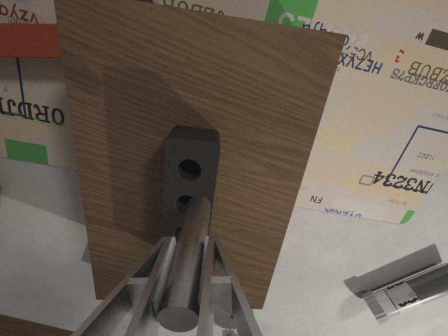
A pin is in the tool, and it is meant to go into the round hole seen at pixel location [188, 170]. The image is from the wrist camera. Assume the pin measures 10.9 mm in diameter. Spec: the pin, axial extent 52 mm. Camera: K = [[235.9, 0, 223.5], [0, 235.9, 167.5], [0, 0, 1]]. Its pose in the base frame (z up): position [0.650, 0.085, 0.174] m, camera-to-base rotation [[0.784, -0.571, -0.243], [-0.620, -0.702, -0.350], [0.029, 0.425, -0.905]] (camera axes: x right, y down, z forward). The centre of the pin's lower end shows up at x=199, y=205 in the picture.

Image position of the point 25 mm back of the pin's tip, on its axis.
x=192, y=244

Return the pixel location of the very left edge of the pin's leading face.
x=187, y=203

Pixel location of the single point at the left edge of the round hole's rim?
x=177, y=168

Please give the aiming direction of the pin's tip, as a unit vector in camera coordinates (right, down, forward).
[0.01, -0.43, 0.90]

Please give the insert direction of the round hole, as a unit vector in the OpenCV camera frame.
[-0.03, -0.42, 0.90]

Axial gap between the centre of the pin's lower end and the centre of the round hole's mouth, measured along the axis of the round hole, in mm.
15 mm

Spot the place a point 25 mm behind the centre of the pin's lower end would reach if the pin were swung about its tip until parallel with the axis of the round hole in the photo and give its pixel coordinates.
x=194, y=244

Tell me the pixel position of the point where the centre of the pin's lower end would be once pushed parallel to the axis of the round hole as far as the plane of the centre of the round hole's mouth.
x=201, y=189

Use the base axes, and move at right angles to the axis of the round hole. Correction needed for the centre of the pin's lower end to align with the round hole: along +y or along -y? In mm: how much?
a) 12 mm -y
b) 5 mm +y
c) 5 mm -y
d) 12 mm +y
d

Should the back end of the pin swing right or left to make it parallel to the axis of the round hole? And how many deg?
right, 2 degrees

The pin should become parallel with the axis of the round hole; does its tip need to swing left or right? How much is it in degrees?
left, 2 degrees

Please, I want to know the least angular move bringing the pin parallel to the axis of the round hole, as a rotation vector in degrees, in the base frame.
[1, 2, 0]

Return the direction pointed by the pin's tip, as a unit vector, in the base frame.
[0.03, -0.02, -1.00]

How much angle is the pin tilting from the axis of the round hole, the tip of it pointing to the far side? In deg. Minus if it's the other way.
0

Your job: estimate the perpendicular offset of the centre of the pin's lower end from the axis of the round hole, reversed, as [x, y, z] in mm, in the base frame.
[2.4, 12.1, 0.0]

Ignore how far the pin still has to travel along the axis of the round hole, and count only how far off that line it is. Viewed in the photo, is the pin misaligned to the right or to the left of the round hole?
Right

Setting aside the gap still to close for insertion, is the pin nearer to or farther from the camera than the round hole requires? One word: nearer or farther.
farther

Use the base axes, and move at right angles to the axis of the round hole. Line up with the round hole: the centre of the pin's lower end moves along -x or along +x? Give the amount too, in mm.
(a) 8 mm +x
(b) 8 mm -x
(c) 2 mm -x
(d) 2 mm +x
d
